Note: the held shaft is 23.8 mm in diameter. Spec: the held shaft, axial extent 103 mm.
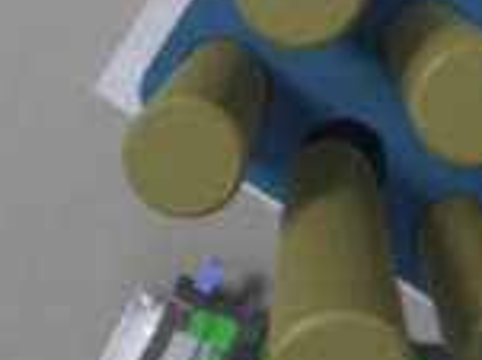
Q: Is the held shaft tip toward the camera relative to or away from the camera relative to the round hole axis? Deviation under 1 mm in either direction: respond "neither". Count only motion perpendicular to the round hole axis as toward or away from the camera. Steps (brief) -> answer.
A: Tip at (330, 181), round hole at (343, 163)
Gap along the axis ≈ 5.9 mm
Pushed straight in, it lands at (329, 175)
Its miss has a component of 10.6 px away from the camera
Scale that way ≈ 3.54 px/mm
Offset = 10.6 / 3.54 = 3.0 mm
Answer: Away
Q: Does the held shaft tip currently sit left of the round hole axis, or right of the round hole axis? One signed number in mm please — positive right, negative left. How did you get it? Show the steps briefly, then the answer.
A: Tip at (330, 181), round hole at (343, 163)
Gap along the axis ≈ 5.9 mm
Pushed straight in, it lands at (329, 175)
Its miss has a component of 14.8 px left
Scale that way ≈ 3.71 px/mm
Offset = 14.8 / 3.71 = 4.0 mm
Answer: -4.0
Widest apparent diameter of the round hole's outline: 89 px
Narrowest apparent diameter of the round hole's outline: 84 px
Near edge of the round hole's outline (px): (340, 120)
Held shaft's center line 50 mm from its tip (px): (334, 253)
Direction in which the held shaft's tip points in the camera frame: [-0.01, -0.27, 0.96]
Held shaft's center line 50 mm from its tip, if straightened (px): (334, 253)
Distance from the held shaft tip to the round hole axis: 5.0 mm
